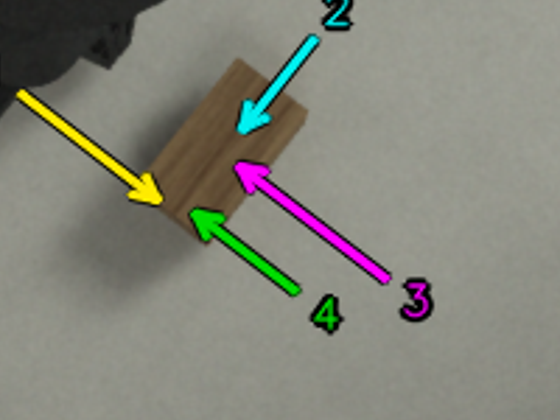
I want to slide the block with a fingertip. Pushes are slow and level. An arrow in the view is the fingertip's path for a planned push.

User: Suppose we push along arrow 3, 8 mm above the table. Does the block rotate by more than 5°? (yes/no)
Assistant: no

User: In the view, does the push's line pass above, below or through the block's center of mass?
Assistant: Through it

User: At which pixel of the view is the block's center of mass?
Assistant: (222, 153)

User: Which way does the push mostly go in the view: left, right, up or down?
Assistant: left

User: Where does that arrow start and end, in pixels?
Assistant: From (385, 278) to (240, 166)
